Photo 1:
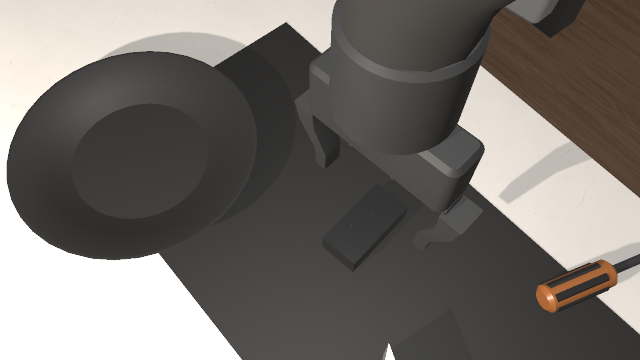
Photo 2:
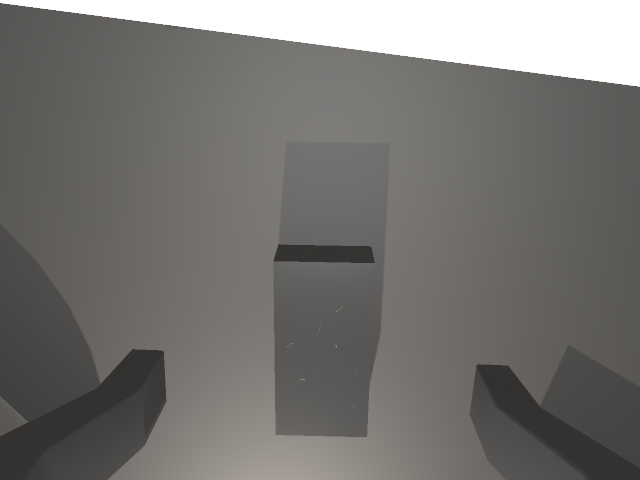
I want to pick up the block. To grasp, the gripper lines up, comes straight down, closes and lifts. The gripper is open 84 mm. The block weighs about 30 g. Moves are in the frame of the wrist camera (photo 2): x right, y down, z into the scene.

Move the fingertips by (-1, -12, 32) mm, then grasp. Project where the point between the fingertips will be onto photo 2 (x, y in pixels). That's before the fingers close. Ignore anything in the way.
(315, 321)

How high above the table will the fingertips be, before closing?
11 mm

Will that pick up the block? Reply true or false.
true
